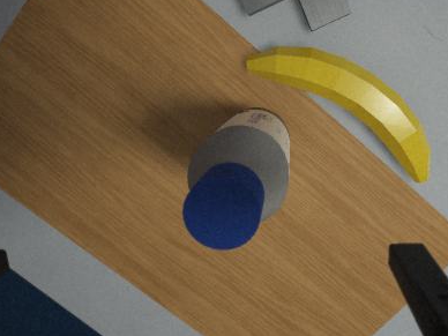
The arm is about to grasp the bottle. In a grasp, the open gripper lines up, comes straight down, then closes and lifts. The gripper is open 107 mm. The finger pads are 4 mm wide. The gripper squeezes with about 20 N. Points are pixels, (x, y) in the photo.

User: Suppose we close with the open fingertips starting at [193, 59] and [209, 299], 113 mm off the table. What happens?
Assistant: It slips out as the fingers close.
